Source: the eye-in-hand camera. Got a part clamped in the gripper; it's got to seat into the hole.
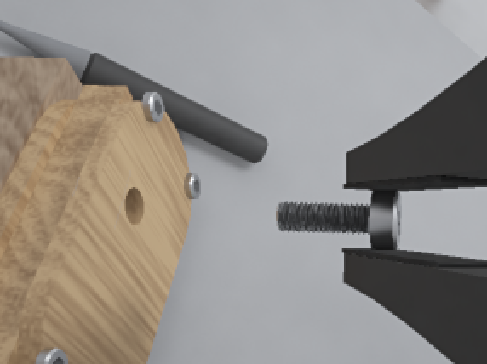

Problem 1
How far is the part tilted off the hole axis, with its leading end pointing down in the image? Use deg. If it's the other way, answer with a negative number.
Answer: 0
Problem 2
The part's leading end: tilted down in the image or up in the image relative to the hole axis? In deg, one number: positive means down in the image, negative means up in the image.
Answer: 0
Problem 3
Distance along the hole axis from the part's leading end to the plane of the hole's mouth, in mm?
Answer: 29.4 mm
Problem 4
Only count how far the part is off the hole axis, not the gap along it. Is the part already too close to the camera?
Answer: Yes
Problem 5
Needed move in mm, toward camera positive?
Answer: -1.9 mm
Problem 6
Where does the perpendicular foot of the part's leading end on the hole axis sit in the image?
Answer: (282, 211)
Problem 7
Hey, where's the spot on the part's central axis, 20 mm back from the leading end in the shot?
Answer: (384, 219)
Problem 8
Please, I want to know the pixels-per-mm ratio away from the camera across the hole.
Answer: 2.6
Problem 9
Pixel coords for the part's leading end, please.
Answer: (280, 216)
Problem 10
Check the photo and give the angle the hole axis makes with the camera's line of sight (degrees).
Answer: 63 degrees
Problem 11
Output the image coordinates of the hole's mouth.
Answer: (134, 206)
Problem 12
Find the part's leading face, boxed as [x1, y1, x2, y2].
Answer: [275, 200, 284, 231]
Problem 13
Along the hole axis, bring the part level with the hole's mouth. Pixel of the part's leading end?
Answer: (130, 210)
